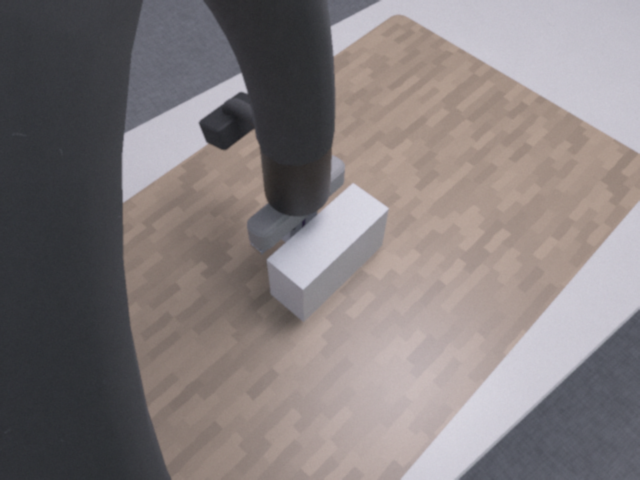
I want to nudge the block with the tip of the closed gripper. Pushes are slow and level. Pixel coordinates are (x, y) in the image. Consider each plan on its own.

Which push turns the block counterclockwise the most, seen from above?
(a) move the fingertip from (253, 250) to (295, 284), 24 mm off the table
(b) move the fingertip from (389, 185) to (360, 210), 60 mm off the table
(a)

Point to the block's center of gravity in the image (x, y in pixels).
(328, 252)
